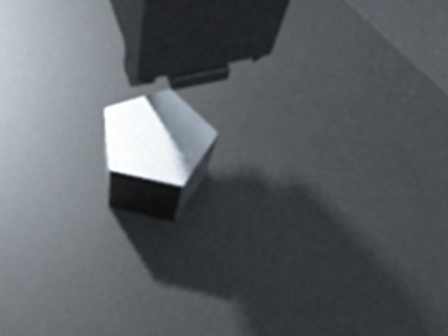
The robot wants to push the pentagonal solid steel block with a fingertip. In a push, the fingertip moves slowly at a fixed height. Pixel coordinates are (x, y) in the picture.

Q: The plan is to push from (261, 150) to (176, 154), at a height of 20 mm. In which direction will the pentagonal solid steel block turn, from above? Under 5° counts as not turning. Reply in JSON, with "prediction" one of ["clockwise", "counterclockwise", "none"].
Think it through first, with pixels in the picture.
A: In the picture, it goes mostly left.
The center of mass is at (154, 157). Projected to the push's height, it's at (154, 152).
The push's line passes through the center of mass.
Pushing left, through the center of mass, slides it with almost no turn.
Answer: {"prediction": "none"}
